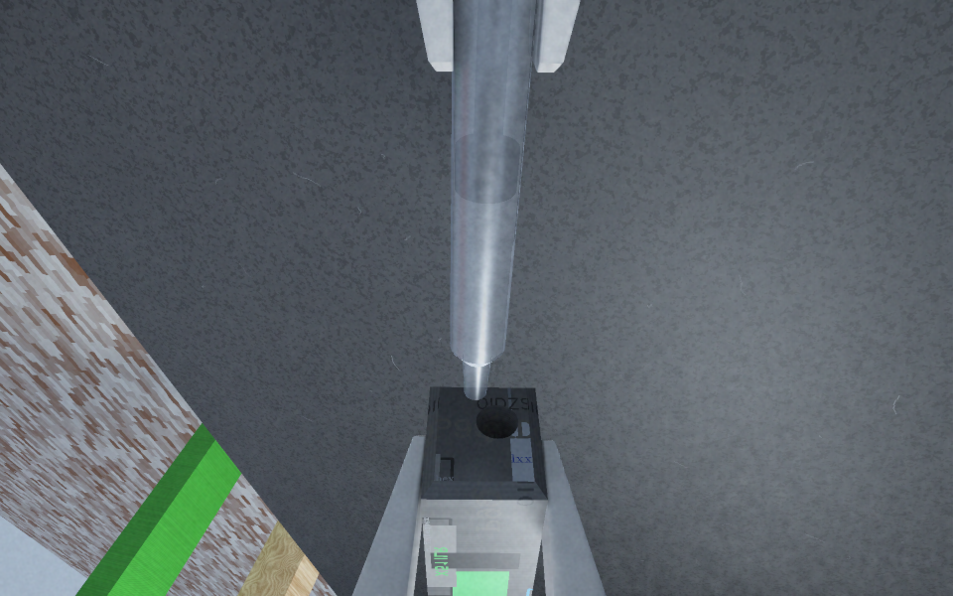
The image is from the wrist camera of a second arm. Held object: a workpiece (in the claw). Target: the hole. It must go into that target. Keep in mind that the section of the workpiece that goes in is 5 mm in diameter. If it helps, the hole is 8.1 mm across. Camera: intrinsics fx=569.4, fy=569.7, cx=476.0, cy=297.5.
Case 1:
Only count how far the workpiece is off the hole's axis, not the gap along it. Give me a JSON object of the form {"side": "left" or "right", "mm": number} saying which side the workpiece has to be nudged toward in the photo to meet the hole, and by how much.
{"side": "right", "mm": 4}
